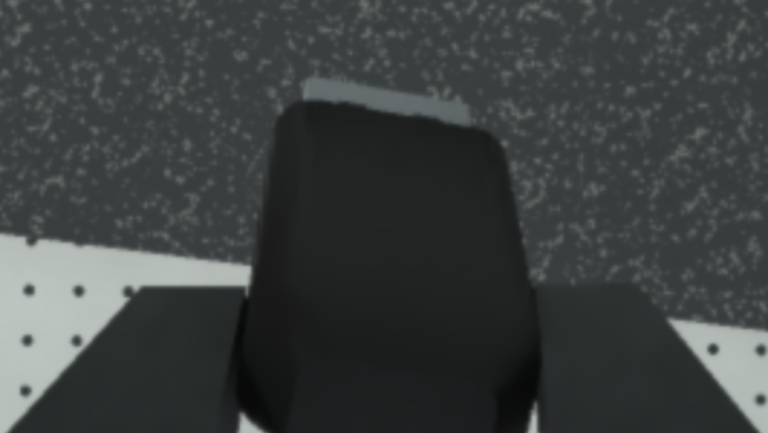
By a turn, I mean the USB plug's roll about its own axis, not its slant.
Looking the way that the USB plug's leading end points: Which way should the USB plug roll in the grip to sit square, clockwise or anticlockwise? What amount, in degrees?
11.3° anticlockwise
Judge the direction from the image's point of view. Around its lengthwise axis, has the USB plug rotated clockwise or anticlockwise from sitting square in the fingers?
Clockwise
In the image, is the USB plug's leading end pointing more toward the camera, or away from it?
Away
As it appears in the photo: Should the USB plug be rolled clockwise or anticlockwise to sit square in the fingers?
Anticlockwise
